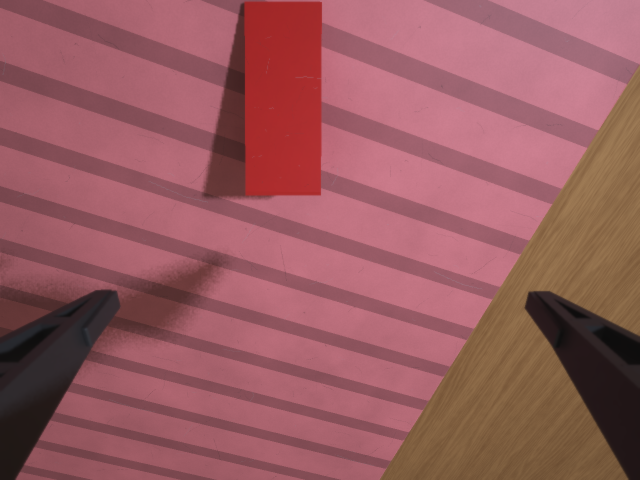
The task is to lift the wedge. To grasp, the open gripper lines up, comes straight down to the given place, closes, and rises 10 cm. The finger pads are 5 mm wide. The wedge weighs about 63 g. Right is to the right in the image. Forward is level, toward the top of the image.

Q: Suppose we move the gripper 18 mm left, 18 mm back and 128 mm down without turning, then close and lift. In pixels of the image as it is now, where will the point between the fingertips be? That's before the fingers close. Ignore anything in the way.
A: [288, 195]

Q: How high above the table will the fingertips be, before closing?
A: 18 mm

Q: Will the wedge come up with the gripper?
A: No

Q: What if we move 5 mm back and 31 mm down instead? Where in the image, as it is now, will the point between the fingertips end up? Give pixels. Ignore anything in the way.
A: [322, 259]

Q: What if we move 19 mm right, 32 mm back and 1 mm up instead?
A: [384, 389]

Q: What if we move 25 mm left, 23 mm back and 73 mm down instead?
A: [266, 249]

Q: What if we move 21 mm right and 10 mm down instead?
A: [395, 280]
